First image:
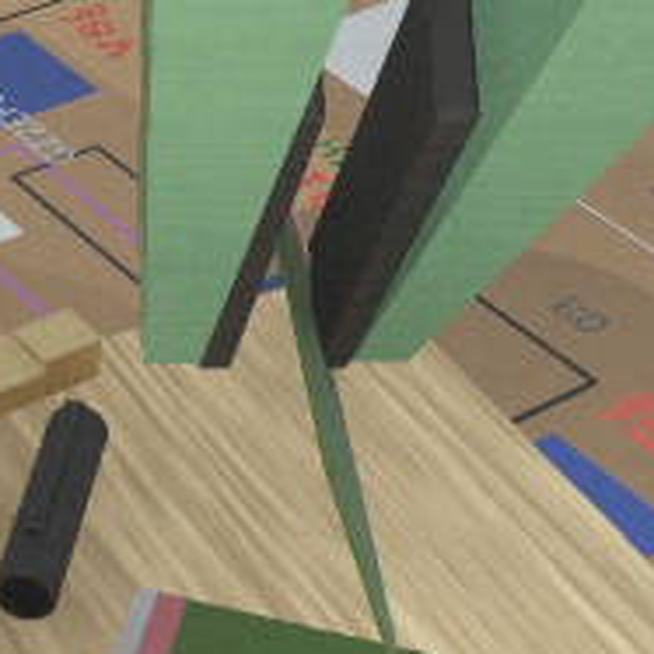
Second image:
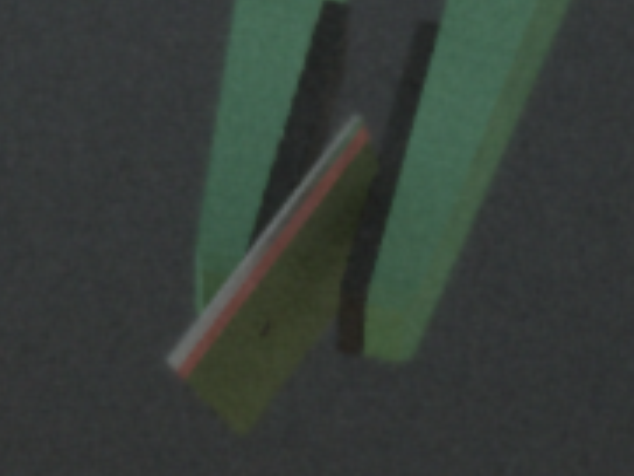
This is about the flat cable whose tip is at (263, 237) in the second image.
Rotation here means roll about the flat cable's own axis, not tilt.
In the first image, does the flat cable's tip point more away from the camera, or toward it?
away
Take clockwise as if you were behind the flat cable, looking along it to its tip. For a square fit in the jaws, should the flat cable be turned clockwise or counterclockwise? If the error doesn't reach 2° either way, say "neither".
clockwise
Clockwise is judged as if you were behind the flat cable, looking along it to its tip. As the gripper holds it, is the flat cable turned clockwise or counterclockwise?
counterclockwise
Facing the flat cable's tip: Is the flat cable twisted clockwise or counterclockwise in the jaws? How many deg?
24° clockwise
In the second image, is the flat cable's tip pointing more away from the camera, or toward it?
toward
